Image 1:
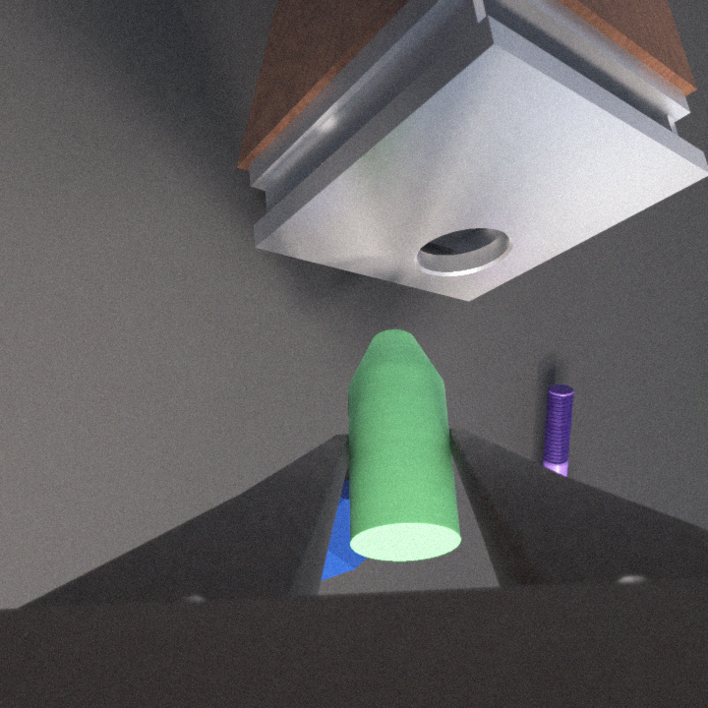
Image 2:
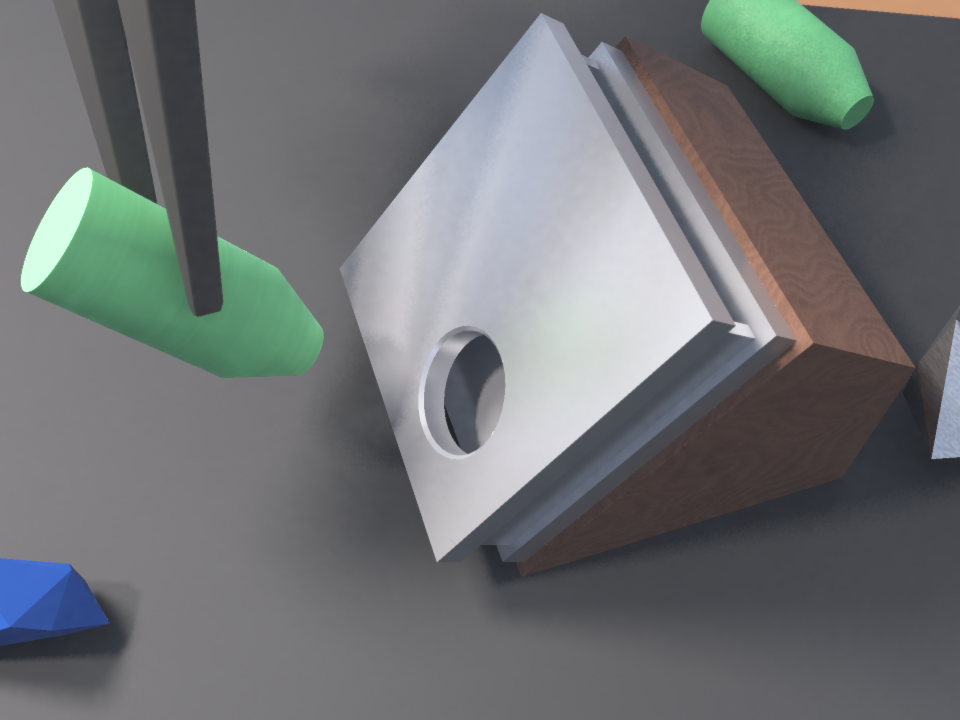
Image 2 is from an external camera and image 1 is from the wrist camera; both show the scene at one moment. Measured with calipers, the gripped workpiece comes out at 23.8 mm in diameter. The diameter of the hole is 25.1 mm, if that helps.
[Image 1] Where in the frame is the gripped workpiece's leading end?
[393, 342]
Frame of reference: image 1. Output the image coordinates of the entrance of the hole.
[463, 253]
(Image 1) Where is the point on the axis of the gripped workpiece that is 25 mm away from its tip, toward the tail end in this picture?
[398, 428]
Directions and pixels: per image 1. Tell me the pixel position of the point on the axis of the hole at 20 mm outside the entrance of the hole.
[476, 322]
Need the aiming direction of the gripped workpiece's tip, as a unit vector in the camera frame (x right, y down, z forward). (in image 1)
[-0.02, -0.83, 0.56]
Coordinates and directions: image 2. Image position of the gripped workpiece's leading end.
[306, 349]
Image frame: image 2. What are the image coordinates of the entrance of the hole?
[459, 392]
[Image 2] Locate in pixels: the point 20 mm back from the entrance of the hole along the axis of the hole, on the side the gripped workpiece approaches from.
[378, 381]
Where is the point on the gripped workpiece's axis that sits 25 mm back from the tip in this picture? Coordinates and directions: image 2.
[198, 297]
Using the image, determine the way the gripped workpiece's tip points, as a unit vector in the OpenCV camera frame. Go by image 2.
[0.71, 0.39, 0.58]
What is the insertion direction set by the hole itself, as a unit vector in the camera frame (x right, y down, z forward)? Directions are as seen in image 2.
[0.75, 0.13, 0.65]
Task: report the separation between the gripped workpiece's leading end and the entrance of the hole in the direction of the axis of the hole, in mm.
23.1 mm
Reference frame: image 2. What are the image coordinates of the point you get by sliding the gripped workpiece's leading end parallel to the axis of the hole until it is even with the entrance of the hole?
[398, 363]
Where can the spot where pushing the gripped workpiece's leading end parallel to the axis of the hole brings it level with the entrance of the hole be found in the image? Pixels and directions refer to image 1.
[381, 262]
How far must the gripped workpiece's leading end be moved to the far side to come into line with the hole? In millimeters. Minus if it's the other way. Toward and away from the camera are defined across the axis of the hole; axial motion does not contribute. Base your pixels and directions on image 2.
-21.8
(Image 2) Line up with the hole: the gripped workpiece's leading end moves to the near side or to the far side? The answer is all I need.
near side
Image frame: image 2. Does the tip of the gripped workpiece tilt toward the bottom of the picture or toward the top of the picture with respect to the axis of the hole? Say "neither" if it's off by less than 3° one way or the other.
down
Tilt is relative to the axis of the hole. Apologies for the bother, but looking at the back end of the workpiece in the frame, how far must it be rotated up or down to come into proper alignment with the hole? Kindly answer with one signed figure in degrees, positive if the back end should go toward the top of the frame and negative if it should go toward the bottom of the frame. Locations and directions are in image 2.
-15°
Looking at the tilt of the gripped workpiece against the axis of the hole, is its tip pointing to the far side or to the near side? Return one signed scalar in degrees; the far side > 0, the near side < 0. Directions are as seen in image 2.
-3
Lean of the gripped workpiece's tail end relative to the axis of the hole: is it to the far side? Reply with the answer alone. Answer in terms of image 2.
yes
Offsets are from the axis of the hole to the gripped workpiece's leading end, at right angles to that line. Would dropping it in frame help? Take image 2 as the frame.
Yes
